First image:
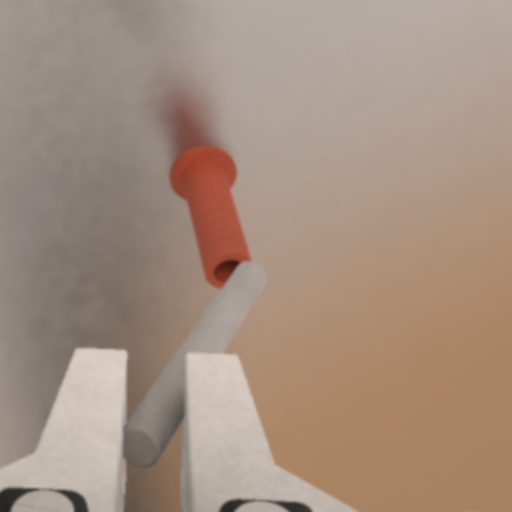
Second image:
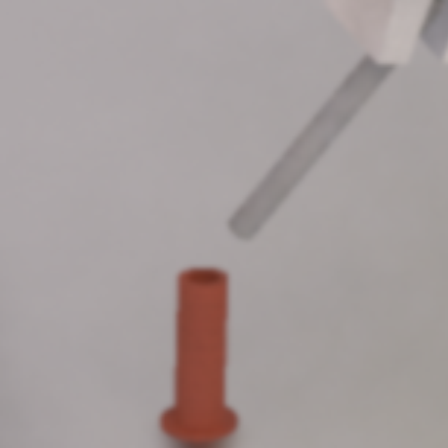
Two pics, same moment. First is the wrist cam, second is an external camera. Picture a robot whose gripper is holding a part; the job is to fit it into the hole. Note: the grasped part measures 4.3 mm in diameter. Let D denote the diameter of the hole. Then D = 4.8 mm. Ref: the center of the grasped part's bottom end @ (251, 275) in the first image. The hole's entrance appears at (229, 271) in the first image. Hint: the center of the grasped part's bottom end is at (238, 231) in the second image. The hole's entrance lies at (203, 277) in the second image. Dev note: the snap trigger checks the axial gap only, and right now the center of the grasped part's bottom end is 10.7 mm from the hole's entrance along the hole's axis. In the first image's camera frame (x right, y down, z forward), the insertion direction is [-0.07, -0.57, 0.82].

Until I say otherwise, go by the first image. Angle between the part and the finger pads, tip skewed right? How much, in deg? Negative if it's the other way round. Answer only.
18

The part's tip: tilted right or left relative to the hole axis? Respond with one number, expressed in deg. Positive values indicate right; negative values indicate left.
19

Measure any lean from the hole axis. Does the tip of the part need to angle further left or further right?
Further left

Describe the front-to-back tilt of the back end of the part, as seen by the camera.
Leaning toward the camera

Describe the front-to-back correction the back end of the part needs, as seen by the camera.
Leaning away from the camera

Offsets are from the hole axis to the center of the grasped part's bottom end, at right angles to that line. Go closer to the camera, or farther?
Farther.

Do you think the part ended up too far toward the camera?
Yes

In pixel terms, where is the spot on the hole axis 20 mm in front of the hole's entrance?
(258, 378)

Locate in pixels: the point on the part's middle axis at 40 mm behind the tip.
(157, 417)

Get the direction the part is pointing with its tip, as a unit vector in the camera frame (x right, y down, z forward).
[0.38, -0.19, 0.91]

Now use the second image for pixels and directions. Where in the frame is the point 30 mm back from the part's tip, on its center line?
(365, 78)

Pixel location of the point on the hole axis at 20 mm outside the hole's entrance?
(206, 148)

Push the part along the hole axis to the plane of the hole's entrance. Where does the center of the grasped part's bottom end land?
(236, 300)

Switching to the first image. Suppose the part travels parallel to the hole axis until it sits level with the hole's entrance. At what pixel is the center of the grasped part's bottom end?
(235, 222)
